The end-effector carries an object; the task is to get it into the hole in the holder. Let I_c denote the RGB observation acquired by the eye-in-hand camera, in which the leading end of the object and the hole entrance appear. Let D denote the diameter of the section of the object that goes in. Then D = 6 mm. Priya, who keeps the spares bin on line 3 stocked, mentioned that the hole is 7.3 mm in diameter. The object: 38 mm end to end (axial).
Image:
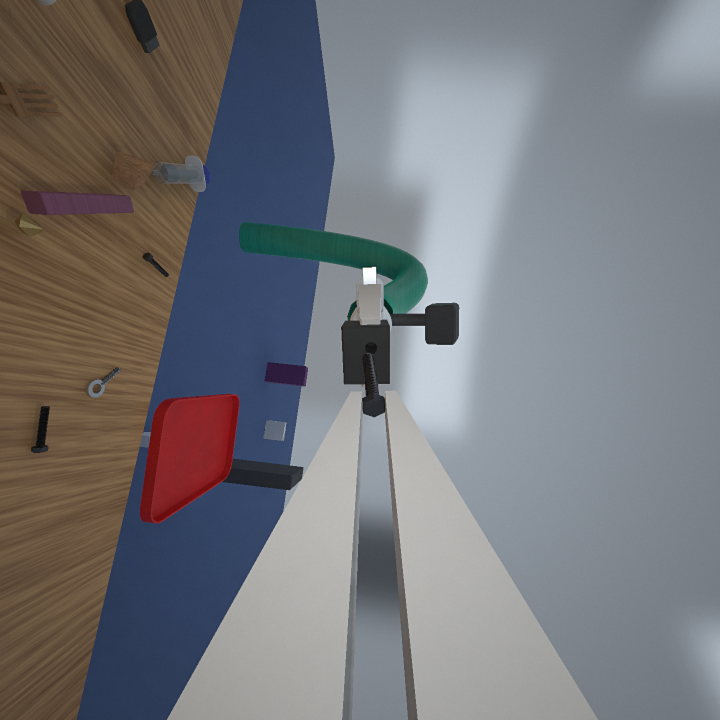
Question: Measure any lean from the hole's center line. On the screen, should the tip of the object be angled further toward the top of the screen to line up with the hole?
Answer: No

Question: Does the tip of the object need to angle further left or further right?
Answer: Further right

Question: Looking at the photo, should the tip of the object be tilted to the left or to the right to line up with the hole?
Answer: To the right.

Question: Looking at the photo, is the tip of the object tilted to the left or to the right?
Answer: To the left.

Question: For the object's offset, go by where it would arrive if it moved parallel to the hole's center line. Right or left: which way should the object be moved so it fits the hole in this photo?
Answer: right
